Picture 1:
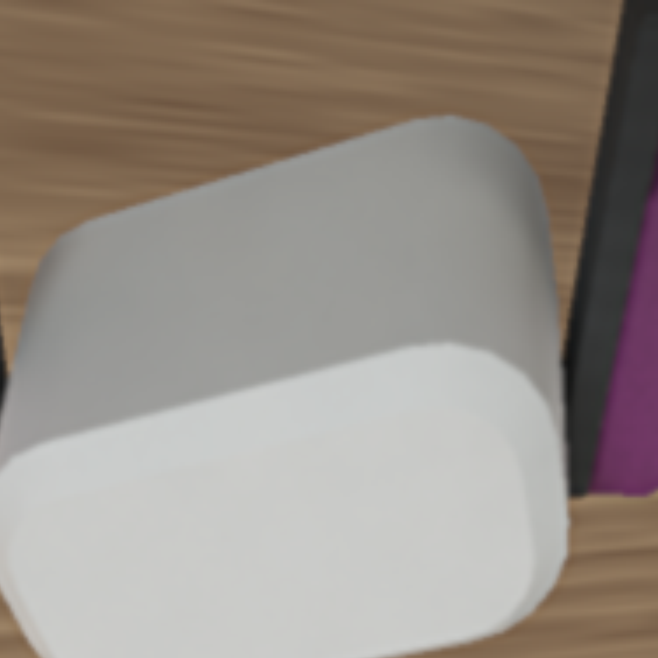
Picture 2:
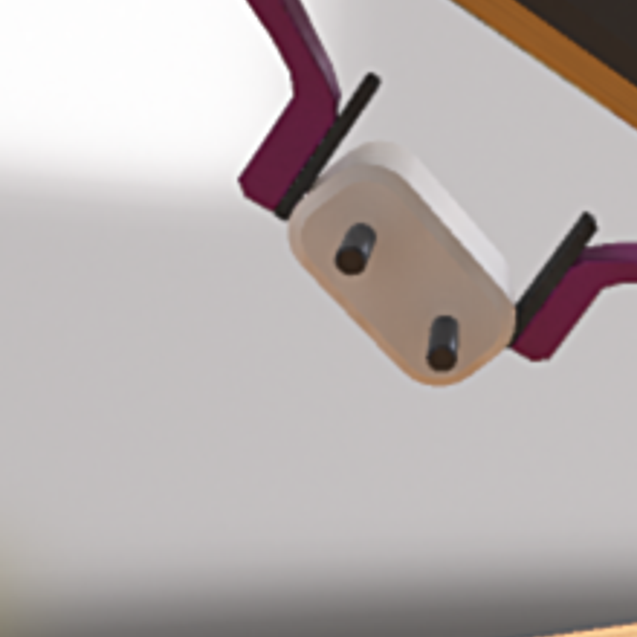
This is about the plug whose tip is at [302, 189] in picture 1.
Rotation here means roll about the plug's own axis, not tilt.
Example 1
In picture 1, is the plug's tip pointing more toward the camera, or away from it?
away
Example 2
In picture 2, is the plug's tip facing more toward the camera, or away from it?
toward
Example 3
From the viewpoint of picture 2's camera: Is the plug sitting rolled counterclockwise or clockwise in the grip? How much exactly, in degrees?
clockwise, 17 deg
